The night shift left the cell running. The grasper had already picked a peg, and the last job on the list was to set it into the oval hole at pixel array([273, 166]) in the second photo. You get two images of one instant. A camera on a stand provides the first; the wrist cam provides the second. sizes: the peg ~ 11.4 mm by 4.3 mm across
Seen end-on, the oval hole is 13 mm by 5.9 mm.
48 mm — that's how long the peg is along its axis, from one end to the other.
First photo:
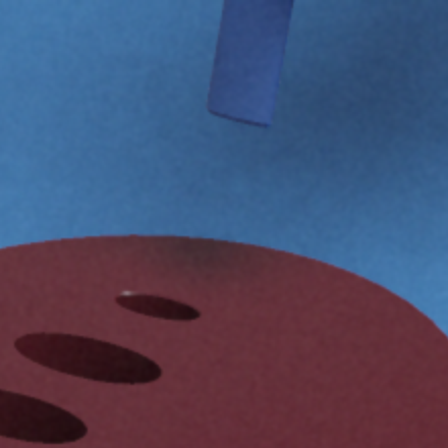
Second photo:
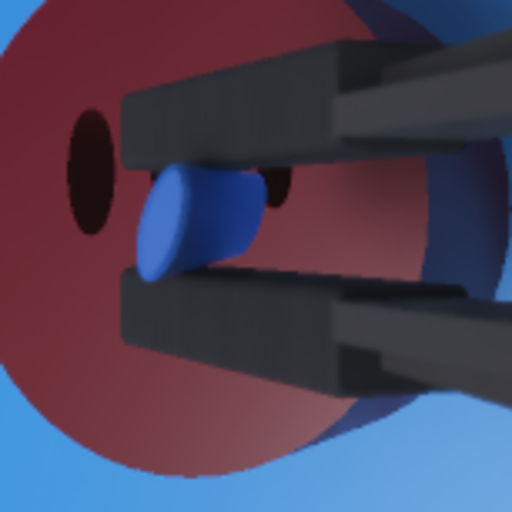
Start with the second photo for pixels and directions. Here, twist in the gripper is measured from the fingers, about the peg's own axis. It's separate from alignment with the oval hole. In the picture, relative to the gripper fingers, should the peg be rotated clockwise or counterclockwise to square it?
It should be rotated counterclockwise.
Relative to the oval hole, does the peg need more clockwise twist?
No.
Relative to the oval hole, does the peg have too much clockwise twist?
Yes.
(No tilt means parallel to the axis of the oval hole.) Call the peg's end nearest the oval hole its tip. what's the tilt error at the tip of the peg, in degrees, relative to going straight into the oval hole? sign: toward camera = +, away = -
-17°
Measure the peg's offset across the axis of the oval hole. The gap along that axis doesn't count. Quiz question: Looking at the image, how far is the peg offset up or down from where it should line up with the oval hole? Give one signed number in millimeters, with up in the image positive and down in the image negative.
-7 mm
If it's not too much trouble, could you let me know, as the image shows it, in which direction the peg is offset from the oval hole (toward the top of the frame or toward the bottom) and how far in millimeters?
Toward the bottom of the frame, 7 mm
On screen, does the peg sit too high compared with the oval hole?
No
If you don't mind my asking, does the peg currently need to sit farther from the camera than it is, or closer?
farther
